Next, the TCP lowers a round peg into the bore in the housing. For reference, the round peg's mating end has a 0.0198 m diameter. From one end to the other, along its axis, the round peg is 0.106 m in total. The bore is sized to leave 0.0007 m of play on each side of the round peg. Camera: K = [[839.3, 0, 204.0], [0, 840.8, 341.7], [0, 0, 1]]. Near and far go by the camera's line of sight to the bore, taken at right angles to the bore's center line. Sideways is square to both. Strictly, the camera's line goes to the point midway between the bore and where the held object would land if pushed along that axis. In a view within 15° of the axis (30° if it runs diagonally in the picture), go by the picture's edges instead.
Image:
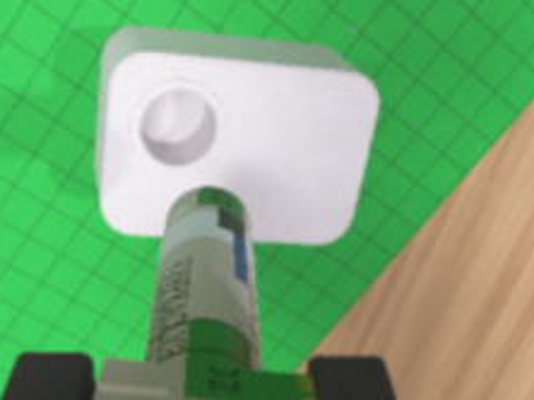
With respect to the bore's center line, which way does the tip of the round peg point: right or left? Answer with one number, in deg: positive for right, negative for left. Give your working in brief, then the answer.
Tip at (207, 226)
50 mm back along its center line: (203, 335)
If it were straight, that would be at (254, 340)
The difference has a component of 44.5 px left
At about 5.57 px/mm, that's 44.5 / 5.57 = 8.0 mm
Its rear end leans asin(8.0 / 50) = 9° that way, so its tip points right
=> 9

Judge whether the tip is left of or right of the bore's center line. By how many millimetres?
left, 2.8 mm

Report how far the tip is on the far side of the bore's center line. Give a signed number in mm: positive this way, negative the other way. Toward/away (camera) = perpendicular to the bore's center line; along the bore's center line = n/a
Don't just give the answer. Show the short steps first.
Tip at (207, 226), bore at (179, 130)
Gap along the axis ≈ 48.8 mm
Pushed straight in, it lands at (178, 155)
Its miss has a component of 22.0 px farther from the camera
Scale that way ≈ 3.49 px/mm
Offset = 22.0 / 3.49 = 6.3 mm
=> 6.3

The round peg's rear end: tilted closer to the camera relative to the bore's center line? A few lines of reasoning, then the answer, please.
Tip at (207, 226)
50 mm back along its center line: (203, 335)
If it were straight, that would be at (254, 340)
The difference has a component of 21.5 px closer to the camera
At about 4.65 px/mm, that's 21.5 / 4.65 = 4.6 mm
Its rear end leans asin(4.6 / 50) = 5° that way, so its tip points farther from the camera
=> yes
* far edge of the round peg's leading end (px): (222, 263)
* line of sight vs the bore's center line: 19°
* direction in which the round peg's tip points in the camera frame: [0.02, -0.51, 0.86]
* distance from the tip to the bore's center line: 6.9 mm
